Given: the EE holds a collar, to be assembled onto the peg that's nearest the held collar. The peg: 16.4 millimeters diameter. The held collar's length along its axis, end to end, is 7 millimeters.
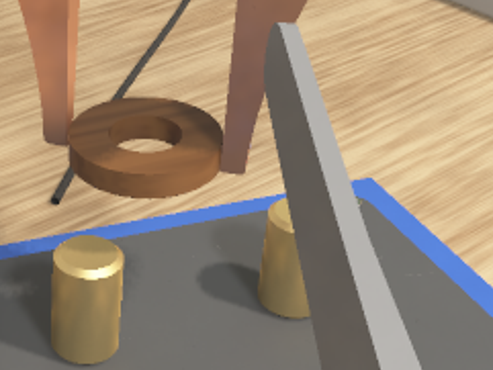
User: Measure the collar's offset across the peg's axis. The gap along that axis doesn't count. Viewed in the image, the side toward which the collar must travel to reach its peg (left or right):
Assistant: Left
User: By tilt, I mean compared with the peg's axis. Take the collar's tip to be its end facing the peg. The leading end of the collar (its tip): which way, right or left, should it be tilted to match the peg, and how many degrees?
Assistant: Left, 3°
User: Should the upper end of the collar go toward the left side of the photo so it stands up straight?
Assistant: No
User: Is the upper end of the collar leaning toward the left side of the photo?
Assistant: Yes
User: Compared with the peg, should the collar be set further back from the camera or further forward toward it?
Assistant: Further forward
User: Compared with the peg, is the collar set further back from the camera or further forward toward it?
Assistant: Further back
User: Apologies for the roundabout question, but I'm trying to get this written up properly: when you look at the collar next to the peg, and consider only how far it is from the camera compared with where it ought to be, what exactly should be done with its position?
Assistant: Move it closer to the camera
